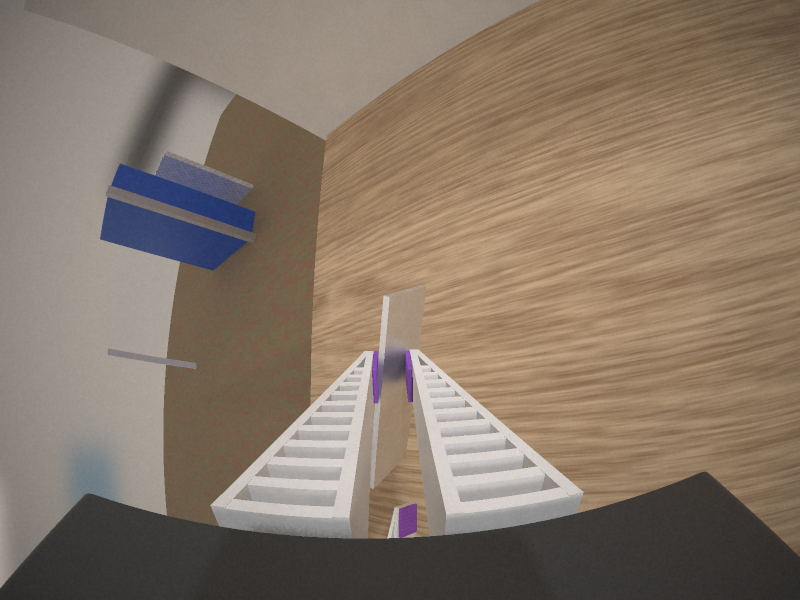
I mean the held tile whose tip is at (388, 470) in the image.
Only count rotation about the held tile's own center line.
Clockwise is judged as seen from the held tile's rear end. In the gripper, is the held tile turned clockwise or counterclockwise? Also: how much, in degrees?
Clockwise, 31°
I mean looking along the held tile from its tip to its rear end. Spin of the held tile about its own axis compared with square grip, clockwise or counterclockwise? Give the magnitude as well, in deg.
Counterclockwise, 31°
